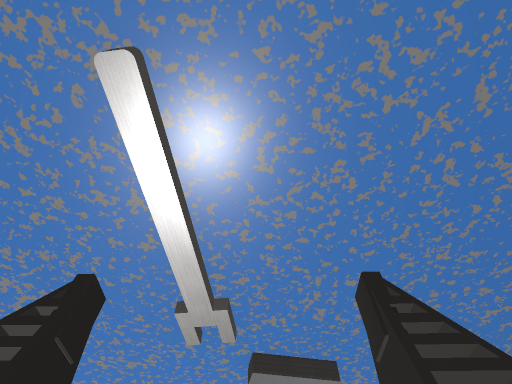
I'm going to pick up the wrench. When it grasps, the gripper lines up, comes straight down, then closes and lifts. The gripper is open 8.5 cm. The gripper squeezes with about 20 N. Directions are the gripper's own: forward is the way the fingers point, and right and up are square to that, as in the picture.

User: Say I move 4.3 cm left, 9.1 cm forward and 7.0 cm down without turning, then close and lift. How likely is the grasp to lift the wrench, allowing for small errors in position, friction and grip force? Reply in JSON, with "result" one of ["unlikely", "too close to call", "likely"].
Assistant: {"result": "likely"}

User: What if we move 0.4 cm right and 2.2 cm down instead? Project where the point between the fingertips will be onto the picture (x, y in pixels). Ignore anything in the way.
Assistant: (242, 325)

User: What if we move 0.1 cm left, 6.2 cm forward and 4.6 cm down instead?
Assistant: (240, 253)

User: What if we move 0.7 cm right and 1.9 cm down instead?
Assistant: (250, 320)

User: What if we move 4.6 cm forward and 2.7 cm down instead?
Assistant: (239, 248)

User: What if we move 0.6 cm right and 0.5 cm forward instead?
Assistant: (246, 274)

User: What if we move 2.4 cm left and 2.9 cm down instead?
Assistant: (170, 336)

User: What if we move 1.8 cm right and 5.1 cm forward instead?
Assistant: (274, 199)

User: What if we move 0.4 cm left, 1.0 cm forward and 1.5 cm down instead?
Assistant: (223, 290)
